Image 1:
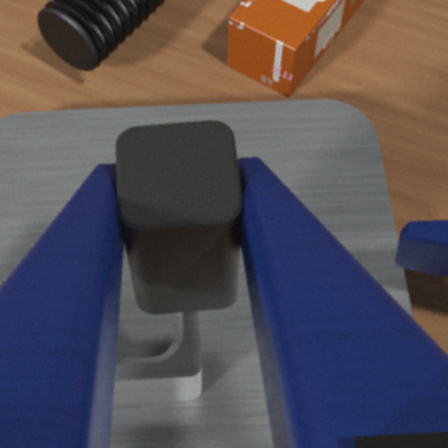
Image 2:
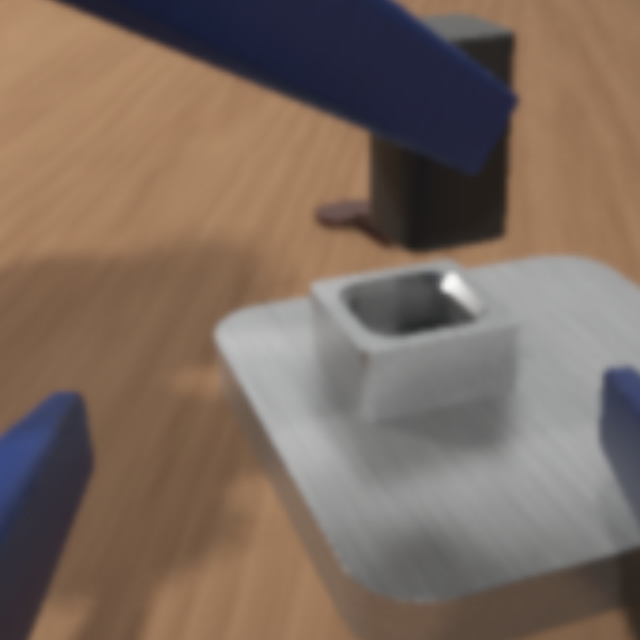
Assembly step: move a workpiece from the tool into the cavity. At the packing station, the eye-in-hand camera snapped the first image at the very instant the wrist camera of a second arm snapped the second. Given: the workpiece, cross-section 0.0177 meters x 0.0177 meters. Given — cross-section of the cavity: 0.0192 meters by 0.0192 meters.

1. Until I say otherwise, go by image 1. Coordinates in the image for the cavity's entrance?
[122, 306]
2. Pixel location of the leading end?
[185, 265]
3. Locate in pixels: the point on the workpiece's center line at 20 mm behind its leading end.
[180, 207]
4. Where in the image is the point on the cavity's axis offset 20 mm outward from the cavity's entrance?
[113, 259]
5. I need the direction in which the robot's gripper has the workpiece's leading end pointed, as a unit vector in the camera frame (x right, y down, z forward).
[0.02, 0.55, 0.84]
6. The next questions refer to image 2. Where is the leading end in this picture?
[437, 229]
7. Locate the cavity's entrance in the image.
[411, 302]
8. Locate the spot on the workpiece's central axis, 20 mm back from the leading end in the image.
[438, 101]
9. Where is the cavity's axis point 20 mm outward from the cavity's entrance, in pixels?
[412, 193]
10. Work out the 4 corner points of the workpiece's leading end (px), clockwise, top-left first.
[367, 220], [460, 205], [509, 238], [411, 256]
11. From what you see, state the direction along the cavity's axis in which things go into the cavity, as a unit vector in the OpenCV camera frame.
[0.01, 0.87, 0.50]
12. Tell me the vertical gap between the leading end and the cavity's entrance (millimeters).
18.4
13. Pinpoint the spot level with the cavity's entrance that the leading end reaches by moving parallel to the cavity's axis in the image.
[434, 333]
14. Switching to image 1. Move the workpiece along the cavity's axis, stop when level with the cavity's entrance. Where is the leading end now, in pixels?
[187, 308]
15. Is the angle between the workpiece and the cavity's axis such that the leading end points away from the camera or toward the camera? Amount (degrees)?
0.0 deg
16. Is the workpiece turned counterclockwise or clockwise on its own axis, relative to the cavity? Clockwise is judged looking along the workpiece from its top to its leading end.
Counterclockwise
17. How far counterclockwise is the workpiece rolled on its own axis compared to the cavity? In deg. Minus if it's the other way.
1.8
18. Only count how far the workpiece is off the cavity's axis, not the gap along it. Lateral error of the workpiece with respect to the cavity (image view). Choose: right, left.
Right
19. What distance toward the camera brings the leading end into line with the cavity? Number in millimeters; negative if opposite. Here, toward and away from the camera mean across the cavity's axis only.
-2.2
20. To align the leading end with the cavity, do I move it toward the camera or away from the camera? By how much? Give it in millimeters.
2.2 mm away
